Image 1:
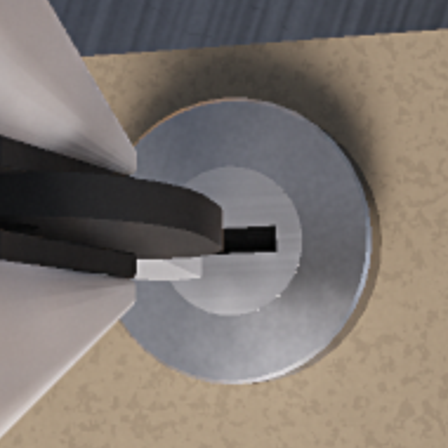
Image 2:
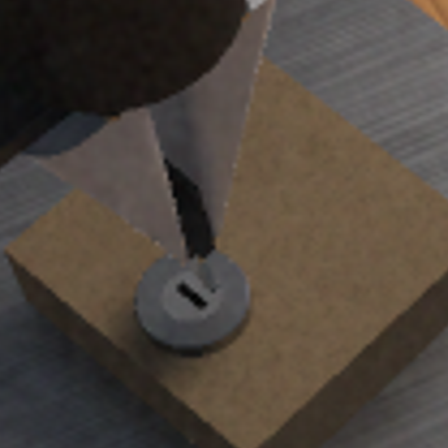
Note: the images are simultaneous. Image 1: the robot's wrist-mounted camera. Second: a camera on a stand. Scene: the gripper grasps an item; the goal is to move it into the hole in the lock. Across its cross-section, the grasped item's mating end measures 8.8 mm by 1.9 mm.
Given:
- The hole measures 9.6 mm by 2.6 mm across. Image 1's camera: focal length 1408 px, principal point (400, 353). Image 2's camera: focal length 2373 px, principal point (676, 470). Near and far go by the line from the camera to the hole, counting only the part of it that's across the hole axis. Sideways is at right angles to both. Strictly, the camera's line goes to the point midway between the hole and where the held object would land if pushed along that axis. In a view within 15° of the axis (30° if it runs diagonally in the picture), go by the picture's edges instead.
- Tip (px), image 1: (163, 270)
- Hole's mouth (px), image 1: (230, 240)
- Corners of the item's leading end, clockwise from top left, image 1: (149, 260), (177, 260), (176, 280), (149, 280)
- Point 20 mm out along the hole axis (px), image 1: (161, 224)
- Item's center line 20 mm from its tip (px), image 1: (102, 244)
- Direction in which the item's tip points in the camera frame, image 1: [0.08, 0.05, 1.00]
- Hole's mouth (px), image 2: (191, 296)
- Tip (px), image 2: (210, 286)
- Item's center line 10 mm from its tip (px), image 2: (199, 265)
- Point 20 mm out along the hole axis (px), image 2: (178, 254)
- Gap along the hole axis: 6.3 mm
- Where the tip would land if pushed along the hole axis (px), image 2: (214, 299)
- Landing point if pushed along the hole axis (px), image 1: (184, 273)
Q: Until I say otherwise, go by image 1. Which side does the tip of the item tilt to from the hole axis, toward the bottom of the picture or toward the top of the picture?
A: Down
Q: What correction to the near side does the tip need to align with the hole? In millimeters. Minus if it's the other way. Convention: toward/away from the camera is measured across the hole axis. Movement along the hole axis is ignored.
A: +4.0
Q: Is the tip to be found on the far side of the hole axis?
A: Yes
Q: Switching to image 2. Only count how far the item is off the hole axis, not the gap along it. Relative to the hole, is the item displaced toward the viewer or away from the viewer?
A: Toward the viewer
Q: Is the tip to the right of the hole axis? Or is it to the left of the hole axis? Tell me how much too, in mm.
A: 5.0 mm right
